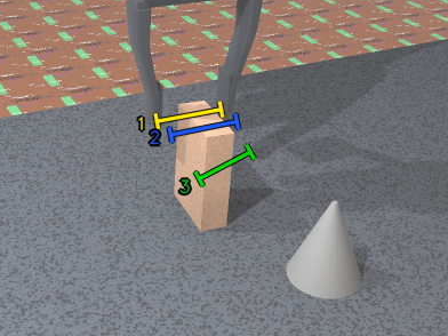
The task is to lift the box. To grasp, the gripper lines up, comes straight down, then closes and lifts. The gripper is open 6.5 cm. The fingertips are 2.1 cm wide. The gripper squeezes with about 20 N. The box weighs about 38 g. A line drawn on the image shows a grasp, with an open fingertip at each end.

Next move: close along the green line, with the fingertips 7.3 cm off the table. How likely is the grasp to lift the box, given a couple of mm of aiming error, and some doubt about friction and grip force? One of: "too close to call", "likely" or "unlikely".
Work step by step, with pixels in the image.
Open fingertips: (199, 178) and (250, 152)
Way in: clear.
The fingers overlap it by 2.2 cm from their tips.
They only catch its edge, so the first finger pushes it aside.
Answer: unlikely
